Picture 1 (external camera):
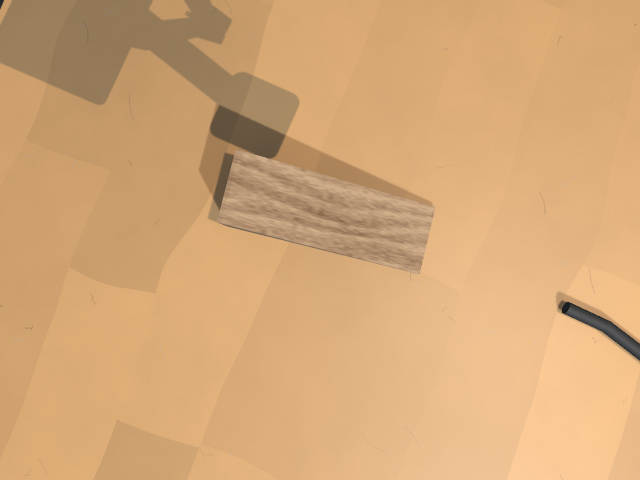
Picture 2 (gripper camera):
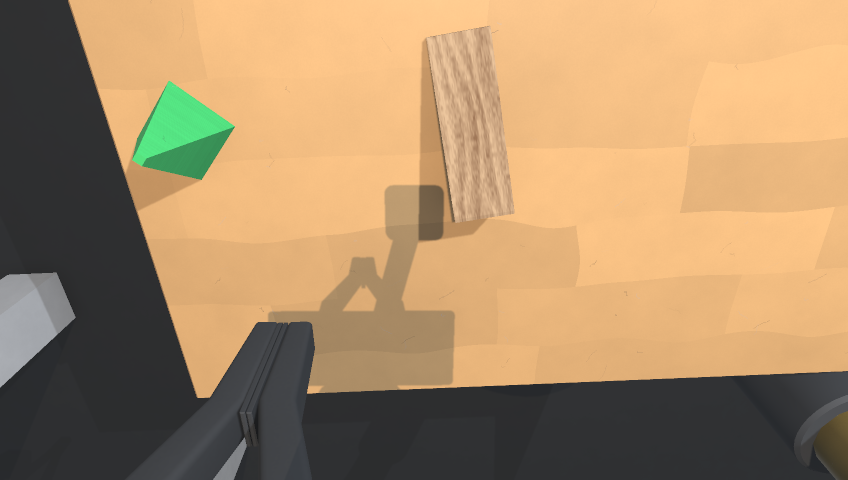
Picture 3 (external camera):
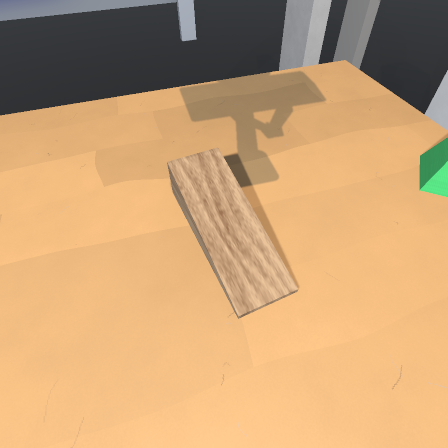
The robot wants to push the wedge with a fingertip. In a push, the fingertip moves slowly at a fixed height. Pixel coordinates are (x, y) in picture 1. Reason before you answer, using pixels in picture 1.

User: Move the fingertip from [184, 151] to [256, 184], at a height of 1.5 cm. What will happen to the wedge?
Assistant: Center of mass: [305, 209]
The line of the push goes through the center of mass.
That leaves almost no lever to turn it.
Answer: It slides along with almost no turn.
